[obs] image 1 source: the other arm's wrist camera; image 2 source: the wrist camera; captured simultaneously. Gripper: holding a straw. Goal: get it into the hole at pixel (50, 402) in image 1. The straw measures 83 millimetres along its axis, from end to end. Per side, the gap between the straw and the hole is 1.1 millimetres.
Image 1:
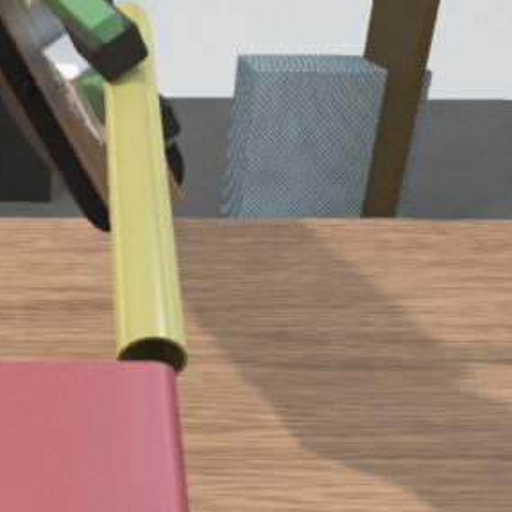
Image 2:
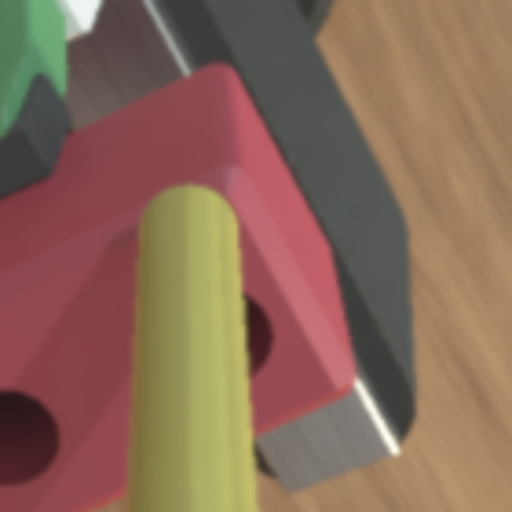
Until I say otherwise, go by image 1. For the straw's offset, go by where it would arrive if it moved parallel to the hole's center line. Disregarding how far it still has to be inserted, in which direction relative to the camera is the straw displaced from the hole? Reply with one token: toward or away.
toward
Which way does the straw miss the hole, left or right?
right
